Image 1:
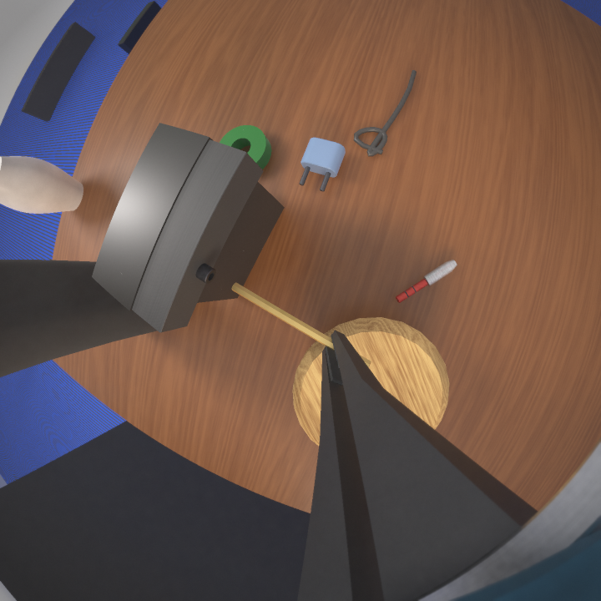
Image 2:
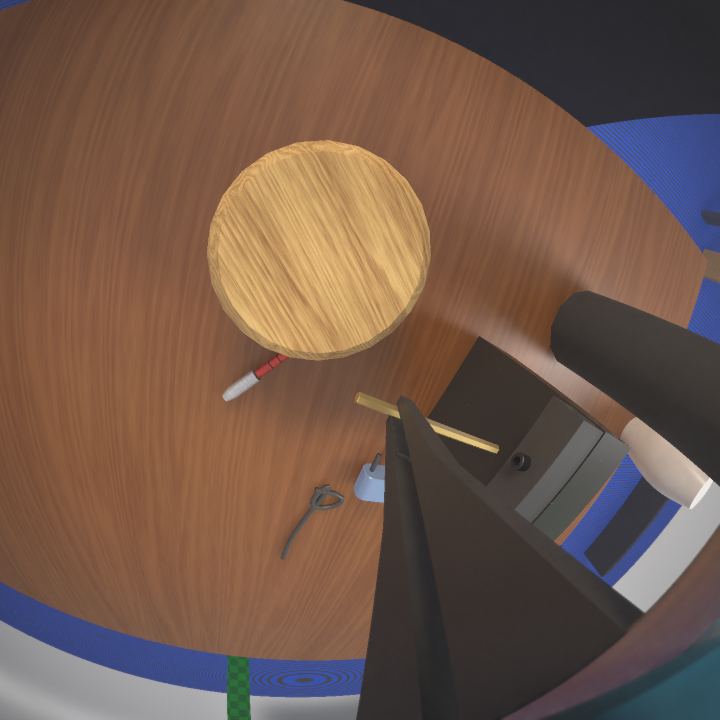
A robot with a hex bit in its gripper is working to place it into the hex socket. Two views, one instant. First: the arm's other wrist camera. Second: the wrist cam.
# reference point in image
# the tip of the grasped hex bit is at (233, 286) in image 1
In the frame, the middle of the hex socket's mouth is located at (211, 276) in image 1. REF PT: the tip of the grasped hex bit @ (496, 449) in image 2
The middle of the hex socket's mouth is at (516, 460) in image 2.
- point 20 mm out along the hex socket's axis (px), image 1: (244, 297)
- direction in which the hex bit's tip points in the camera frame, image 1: [-0.86, -0.49, 0.15]
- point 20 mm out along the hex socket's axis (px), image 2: (489, 451)
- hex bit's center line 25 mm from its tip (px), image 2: (458, 435)
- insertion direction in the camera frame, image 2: [0.86, 0.38, 0.33]
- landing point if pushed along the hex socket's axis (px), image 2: (509, 454)
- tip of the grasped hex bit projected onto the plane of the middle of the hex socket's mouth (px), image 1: (217, 276)
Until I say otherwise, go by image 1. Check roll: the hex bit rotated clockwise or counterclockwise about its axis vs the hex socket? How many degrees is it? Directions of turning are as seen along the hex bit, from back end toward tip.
Can't tell exactly from this view: probably between 10° clockwise and 20° counterclockwise. A closer look or another angle would help.
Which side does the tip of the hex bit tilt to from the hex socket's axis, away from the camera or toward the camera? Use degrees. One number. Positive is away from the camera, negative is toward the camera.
0
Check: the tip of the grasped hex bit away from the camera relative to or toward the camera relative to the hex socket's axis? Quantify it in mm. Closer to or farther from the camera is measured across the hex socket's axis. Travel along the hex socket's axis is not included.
5.6 mm away
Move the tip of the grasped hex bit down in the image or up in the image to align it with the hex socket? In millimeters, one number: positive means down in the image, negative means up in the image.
1.9
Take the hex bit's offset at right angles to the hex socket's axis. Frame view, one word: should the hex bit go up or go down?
down
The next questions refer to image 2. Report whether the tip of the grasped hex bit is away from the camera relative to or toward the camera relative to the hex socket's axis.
away
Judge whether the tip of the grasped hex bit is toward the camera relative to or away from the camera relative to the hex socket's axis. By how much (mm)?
5.6 mm away
